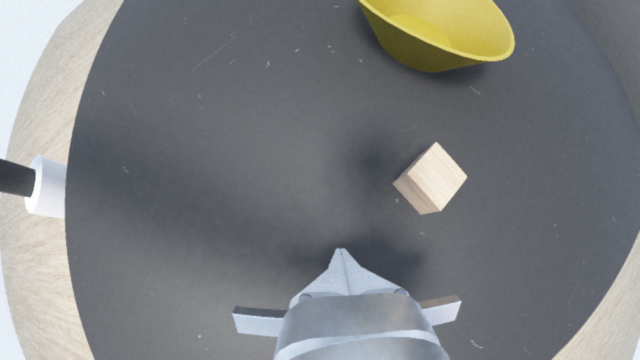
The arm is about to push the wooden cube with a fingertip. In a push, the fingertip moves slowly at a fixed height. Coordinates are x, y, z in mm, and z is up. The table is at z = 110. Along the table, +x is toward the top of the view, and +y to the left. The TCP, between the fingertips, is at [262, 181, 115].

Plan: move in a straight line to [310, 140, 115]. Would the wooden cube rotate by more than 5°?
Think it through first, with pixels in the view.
The push goes from [340, 253] to [399, 179].
In the view, it goes mostly up.
The center of mass is at [428, 180]. Projected to the push's height, it's at [422, 183].
The push's line passes left of the center of mass.
Pushing up, left of the center of mass, turns it clockwise.
Answer: Yes.

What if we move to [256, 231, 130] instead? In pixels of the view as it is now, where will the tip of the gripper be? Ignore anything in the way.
[256, 264]

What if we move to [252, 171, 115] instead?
[356, 269]

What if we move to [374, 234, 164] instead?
[249, 55]

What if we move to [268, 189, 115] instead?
[327, 244]
